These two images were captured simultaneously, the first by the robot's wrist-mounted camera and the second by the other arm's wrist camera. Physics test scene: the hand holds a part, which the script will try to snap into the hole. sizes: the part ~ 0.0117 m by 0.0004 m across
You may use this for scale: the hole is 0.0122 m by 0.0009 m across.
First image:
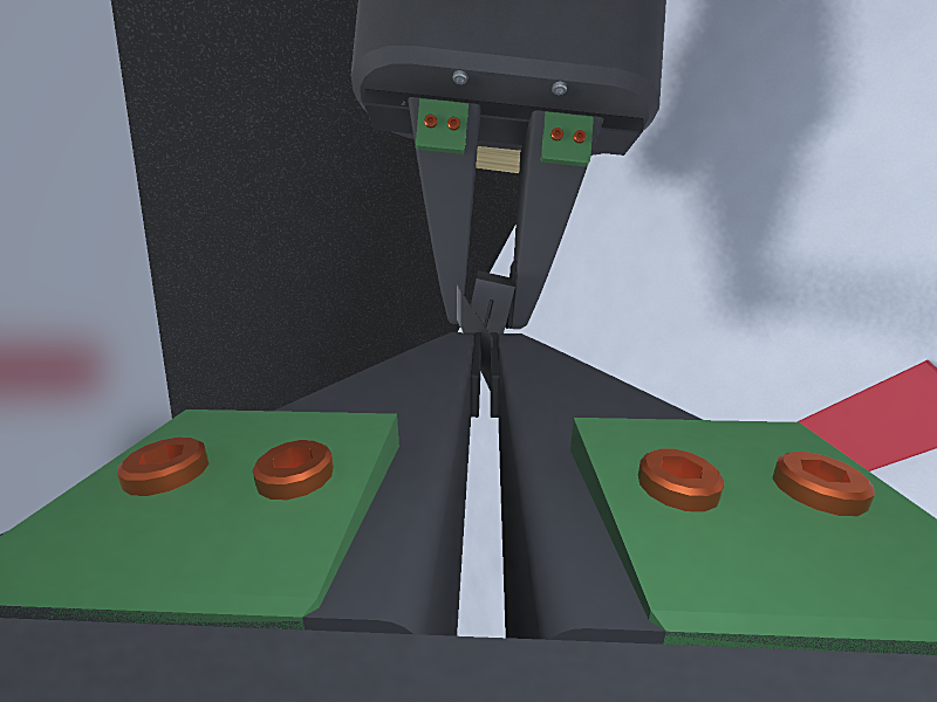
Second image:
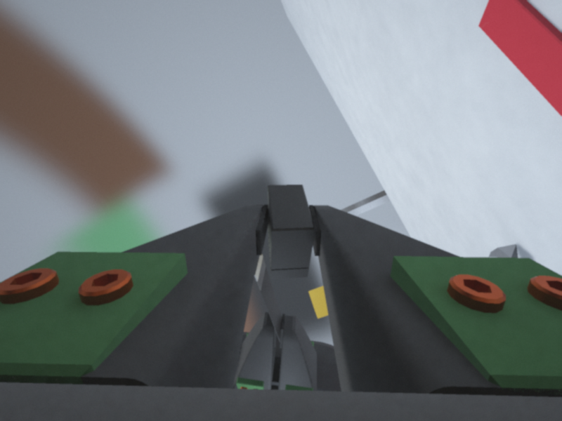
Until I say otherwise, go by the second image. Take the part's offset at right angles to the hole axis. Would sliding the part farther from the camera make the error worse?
No
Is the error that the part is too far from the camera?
No
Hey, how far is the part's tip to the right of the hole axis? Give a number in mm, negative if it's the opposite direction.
-10.9
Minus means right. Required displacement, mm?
-10.9 mm
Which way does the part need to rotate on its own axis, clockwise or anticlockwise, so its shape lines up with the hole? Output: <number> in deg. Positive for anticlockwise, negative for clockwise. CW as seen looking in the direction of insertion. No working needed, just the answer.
-12
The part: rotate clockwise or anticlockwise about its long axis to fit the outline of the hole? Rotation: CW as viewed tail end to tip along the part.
clockwise
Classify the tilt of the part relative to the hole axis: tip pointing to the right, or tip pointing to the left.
left
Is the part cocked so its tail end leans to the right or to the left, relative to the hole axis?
right
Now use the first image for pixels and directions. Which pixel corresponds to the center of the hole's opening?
(487, 317)
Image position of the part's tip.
(457, 302)
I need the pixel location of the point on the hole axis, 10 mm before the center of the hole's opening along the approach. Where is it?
(487, 324)
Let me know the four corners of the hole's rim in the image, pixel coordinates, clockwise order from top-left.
(490, 300), (492, 300), (485, 334), (482, 334)
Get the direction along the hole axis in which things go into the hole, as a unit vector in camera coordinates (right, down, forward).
[0.04, -0.30, 0.95]
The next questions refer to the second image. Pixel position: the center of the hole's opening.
(285, 252)
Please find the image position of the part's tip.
(257, 262)
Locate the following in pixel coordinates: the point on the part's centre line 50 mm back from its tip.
(278, 323)
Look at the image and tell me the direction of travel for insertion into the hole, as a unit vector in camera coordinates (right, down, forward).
[0.04, -0.77, -0.63]
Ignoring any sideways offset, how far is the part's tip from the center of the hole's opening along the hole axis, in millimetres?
1.3 mm
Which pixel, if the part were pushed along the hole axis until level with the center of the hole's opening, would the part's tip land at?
(257, 260)
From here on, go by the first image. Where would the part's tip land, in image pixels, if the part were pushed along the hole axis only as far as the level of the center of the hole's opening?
(457, 301)
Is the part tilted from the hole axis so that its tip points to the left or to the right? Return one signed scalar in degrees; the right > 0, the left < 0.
-11
